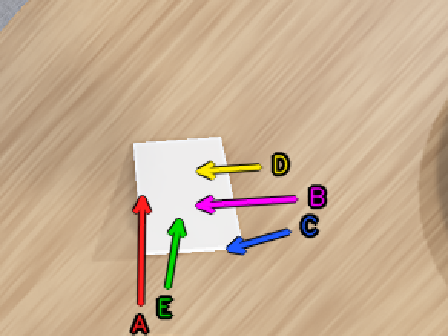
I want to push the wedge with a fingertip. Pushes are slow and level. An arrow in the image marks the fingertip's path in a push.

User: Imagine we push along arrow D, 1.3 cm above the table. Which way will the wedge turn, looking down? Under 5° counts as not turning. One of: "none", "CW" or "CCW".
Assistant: CCW
